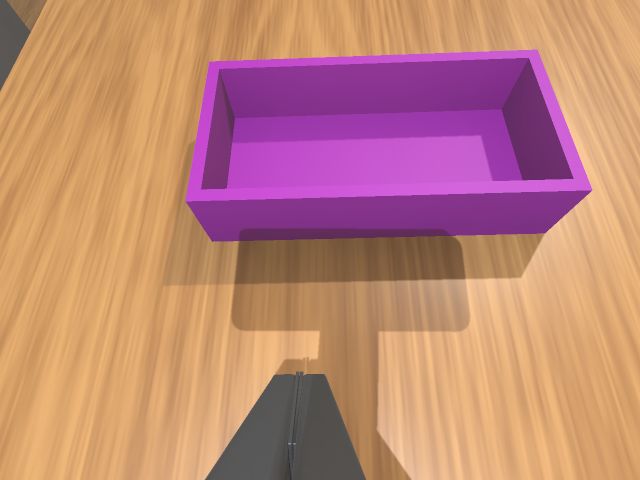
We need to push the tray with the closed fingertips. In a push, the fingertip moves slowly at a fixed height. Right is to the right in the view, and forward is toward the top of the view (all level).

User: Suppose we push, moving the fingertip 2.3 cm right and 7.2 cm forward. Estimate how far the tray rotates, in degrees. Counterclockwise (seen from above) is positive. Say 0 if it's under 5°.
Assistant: 0

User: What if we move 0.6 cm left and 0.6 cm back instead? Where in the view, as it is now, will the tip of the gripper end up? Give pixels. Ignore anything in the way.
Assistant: [275, 413]
